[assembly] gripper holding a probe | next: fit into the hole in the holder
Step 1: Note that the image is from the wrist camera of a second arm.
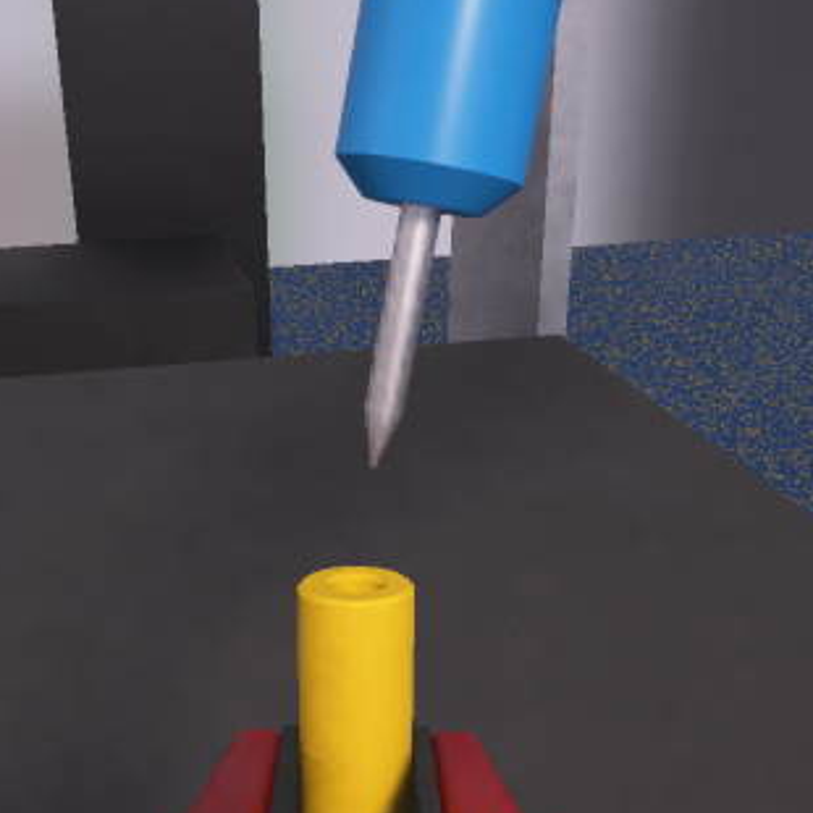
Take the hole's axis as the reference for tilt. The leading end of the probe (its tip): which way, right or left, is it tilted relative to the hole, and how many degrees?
Left, 10°

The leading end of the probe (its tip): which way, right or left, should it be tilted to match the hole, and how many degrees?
Right, 10°

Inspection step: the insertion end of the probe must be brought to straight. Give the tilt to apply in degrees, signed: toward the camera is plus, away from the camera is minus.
-5°

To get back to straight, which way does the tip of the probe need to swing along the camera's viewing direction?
Away from the camera

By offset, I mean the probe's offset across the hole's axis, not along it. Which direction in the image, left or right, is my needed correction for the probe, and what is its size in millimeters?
Left, 1.1 mm

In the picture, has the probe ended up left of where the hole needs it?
No

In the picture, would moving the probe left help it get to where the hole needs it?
Yes

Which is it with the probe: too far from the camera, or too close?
Too close to the camera, 8.6 mm.
